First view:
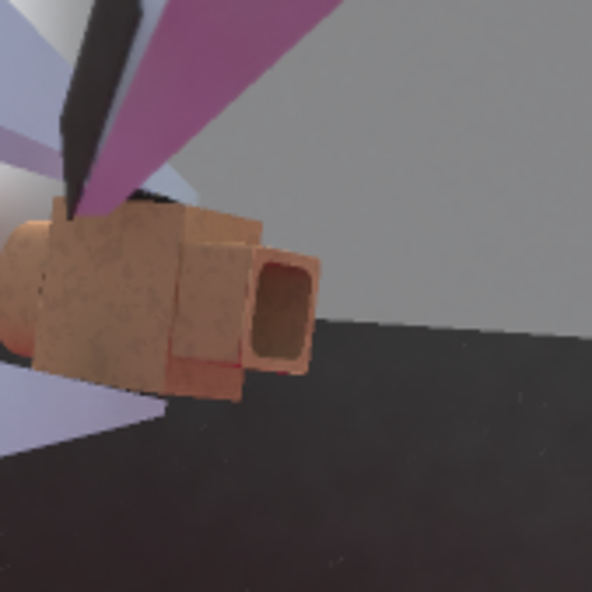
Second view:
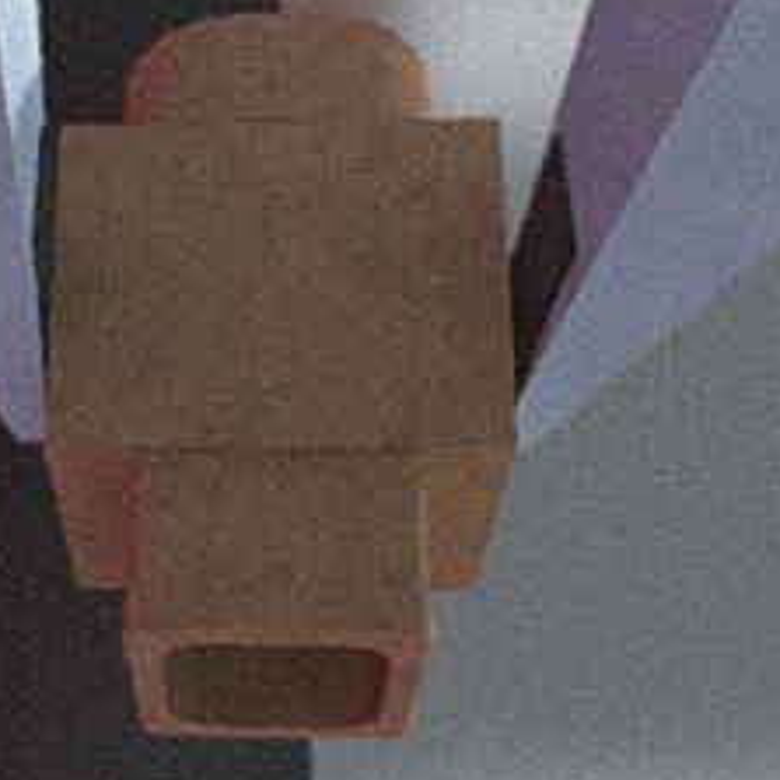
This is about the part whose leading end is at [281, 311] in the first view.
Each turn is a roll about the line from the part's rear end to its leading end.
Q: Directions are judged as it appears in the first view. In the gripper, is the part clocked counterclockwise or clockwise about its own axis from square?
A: Counterclockwise
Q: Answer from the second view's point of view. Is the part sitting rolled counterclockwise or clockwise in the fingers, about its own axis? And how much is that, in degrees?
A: Counterclockwise, 4°
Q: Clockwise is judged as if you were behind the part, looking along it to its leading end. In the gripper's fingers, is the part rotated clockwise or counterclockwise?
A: Clockwise
